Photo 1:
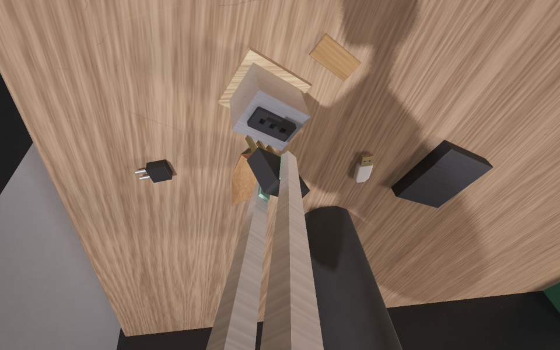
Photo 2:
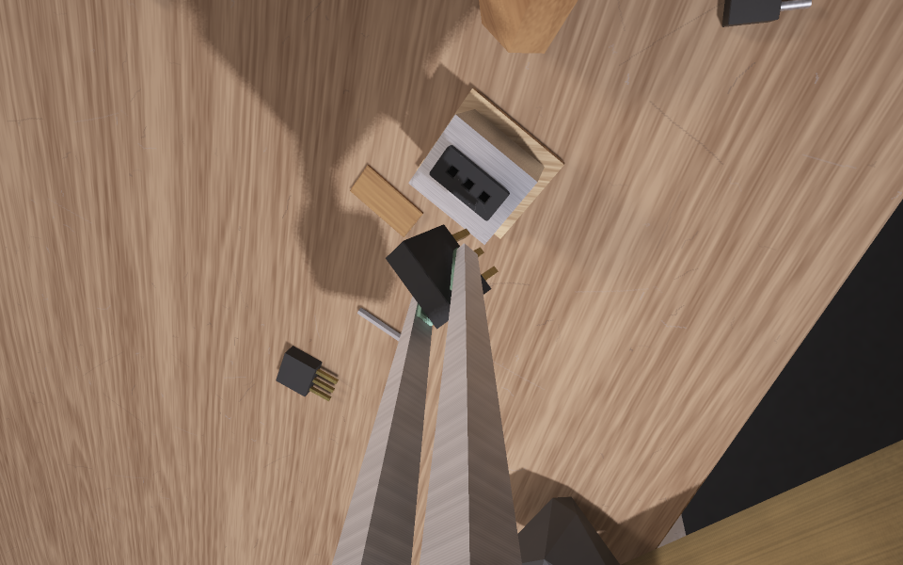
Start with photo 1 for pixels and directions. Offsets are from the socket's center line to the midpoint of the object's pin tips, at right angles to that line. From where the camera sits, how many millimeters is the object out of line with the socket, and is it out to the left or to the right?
10.0 mm, to the left

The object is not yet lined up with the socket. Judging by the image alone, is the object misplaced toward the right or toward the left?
Toward the left

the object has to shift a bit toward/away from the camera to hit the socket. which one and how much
away, 17.0 mm

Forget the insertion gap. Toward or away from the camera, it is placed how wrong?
Too much toward the camera

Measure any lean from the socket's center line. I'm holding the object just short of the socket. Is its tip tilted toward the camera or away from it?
Toward the camera.

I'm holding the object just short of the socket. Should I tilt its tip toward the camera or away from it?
Away from the camera.

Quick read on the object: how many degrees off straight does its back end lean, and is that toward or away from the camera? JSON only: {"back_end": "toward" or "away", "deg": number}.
{"back_end": "away", "deg": 4}

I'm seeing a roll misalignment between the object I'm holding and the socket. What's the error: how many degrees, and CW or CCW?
10° CW

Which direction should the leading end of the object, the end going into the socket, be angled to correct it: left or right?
right

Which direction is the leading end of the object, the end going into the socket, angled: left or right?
left

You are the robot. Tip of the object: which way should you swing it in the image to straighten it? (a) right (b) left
a
